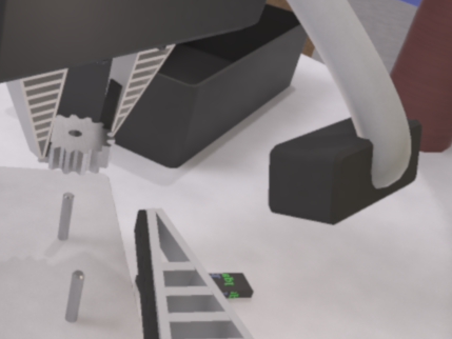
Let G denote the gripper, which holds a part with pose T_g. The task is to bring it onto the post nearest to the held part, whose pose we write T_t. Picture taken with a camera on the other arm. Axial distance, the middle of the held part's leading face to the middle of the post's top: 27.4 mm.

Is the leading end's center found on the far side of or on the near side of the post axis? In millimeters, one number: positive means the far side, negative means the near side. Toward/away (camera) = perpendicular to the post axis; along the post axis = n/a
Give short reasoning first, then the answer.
Leading end at [72, 154], post at [68, 194]
Gap along the axis ≈ 27.4 mm
Pushed straight on, it lands at [65, 201]
Its miss has a component of 7.4 px to the near side
Scale that way ≈ 1.06 px/mm
Offset = 7.4 / 1.06 = 7.0 mm
=> -7.0
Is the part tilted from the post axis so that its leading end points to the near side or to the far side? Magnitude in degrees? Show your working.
If it were straight, the part would be seen about 61° from end-on
It's seen about 61° from end-on
Its top leans 61 - 61 = 0°
=> 0 degrees
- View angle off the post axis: 57 degrees
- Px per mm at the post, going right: 1.9
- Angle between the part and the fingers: 6 degrees
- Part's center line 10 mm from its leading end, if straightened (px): [74, 136]
